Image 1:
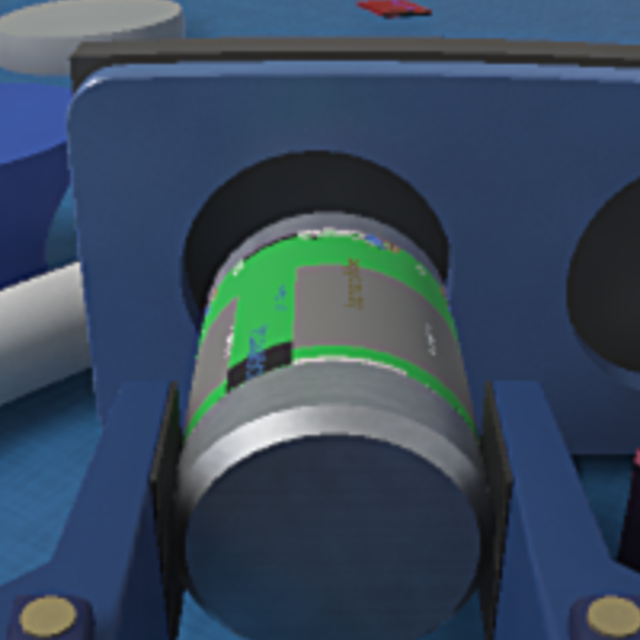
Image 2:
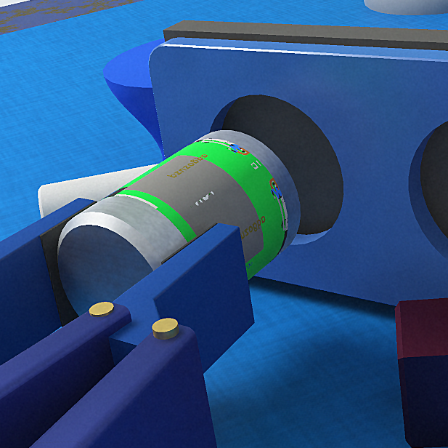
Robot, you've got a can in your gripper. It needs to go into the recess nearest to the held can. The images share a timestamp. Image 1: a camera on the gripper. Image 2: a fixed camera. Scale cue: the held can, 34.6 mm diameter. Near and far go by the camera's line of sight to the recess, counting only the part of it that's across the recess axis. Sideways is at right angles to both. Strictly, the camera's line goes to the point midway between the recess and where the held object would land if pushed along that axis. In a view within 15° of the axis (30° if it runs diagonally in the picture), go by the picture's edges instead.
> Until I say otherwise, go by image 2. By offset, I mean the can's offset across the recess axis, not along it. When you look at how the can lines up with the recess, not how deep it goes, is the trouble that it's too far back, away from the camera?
No
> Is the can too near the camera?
Yes
